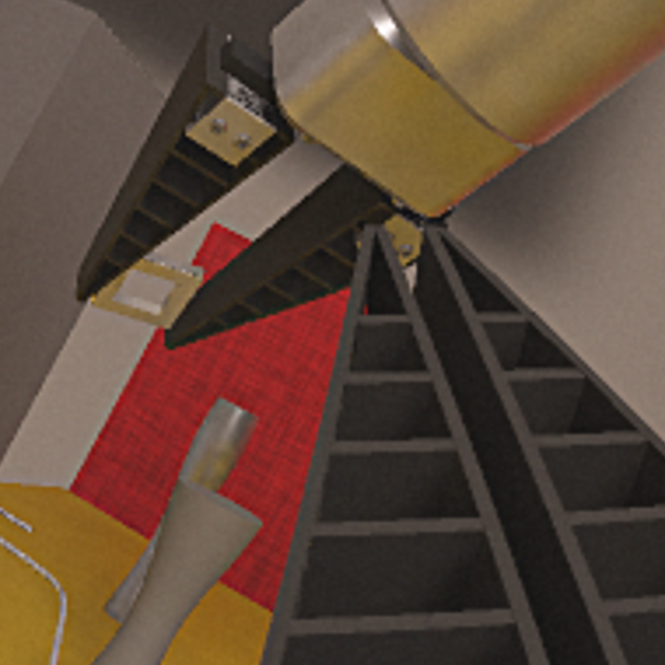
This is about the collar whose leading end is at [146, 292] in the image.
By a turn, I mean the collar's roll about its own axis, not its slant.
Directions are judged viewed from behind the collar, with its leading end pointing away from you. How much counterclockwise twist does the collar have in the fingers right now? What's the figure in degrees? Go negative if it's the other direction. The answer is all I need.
-15

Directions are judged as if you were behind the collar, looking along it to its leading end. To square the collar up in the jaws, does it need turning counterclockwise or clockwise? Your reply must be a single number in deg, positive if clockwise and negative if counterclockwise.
-15
